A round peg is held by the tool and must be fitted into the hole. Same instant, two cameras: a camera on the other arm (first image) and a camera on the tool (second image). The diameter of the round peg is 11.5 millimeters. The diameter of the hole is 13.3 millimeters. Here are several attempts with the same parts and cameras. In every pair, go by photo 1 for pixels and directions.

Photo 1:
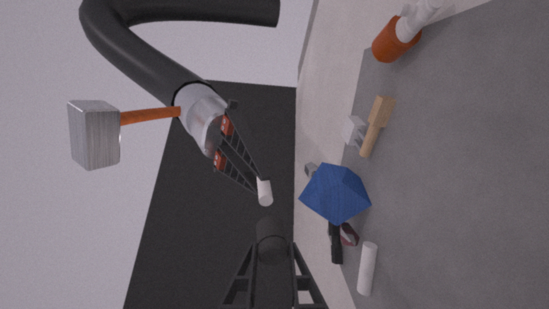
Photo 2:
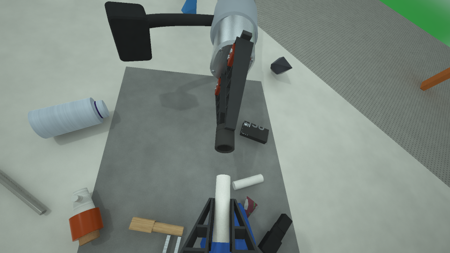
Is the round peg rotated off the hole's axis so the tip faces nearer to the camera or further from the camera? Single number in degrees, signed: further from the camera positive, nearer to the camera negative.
0
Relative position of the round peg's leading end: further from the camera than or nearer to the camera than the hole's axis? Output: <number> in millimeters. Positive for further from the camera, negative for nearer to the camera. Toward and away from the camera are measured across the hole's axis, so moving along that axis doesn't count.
0.0
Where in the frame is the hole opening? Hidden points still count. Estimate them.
(269, 225)

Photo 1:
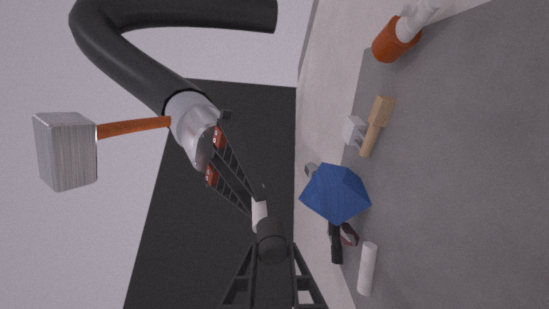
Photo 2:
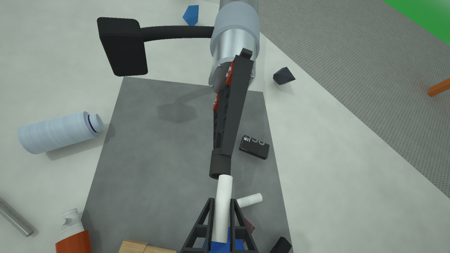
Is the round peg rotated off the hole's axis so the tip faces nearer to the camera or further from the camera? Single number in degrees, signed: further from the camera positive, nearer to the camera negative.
3
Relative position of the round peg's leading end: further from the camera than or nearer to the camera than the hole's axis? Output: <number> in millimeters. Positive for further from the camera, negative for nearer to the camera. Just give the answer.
3.3
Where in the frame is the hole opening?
(269, 225)

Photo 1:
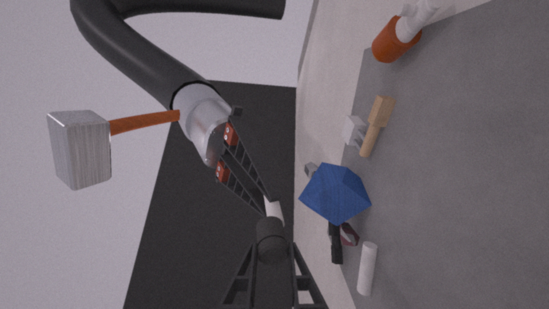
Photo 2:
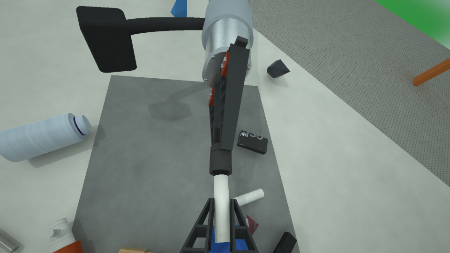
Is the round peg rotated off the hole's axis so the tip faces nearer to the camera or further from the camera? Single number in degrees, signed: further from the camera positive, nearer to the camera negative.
-3
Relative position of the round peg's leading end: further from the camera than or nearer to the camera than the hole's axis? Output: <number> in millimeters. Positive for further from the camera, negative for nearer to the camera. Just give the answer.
2.4
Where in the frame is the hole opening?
(269, 225)

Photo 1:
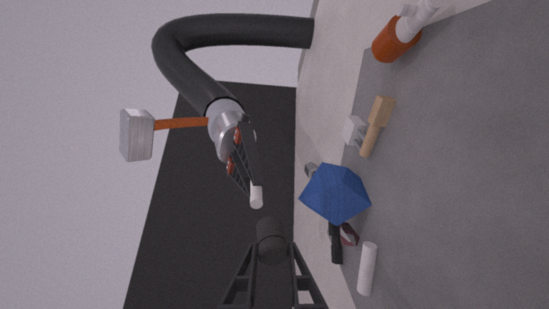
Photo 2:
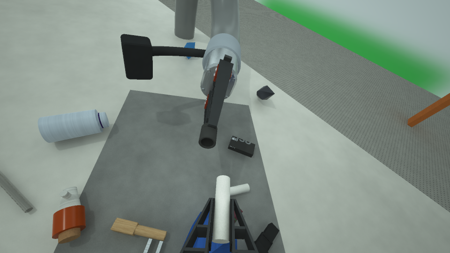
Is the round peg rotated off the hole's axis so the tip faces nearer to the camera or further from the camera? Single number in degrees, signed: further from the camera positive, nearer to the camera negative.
-1
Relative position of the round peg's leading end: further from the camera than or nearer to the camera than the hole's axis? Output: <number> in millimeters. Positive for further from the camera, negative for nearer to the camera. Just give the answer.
16.8
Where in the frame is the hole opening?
(269, 225)
